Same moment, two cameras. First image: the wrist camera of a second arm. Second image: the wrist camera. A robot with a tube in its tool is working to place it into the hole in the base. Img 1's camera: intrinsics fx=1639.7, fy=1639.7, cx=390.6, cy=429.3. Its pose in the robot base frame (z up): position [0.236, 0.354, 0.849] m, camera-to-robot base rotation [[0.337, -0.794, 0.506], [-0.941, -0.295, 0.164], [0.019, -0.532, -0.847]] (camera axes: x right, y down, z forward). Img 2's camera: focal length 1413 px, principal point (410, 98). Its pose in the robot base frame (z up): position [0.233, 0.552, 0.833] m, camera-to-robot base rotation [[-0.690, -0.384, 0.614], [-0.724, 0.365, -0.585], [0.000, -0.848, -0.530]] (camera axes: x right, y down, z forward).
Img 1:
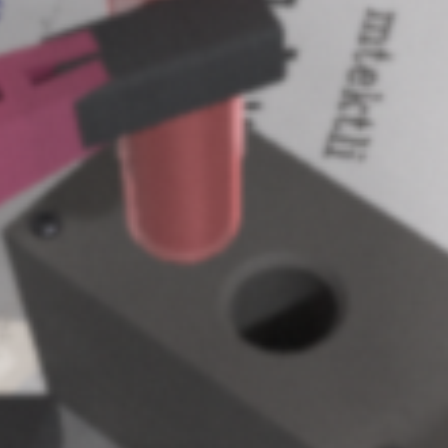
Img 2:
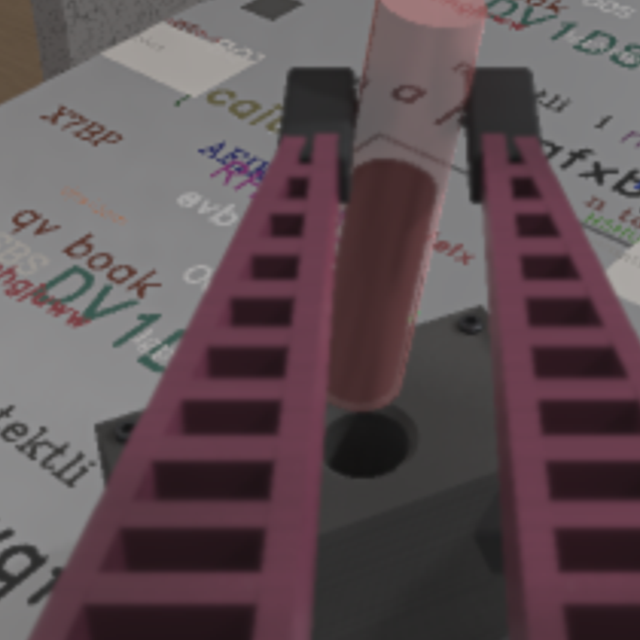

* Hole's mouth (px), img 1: (283, 302)
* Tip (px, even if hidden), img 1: (183, 216)
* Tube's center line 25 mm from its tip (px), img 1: (180, 120)
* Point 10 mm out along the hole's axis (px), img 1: (280, 265)
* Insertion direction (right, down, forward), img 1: [-0.02, 0.53, 0.85]
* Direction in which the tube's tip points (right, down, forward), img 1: [-0.10, 0.39, 0.91]
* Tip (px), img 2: (353, 380)
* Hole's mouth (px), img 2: (363, 437)
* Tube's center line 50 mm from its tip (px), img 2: (402, 147)
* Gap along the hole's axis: 28.8 mm
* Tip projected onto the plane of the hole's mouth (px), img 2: (357, 495)
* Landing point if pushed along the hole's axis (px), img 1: (199, 330)

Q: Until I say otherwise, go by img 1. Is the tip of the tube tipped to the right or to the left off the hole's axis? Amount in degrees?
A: Left, 3°

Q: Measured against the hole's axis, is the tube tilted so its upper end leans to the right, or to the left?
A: Right

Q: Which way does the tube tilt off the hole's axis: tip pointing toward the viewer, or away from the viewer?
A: Away

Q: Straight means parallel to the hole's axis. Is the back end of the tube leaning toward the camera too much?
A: Yes

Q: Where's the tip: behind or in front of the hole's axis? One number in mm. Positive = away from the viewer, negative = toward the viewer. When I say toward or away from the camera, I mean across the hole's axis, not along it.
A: -4.1

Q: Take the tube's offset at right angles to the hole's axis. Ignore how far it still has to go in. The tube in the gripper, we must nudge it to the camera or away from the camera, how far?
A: Away from the camera, 4.1 mm.

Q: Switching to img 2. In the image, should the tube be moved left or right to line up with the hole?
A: Right

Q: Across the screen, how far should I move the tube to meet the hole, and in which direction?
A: 1.6 mm to the right
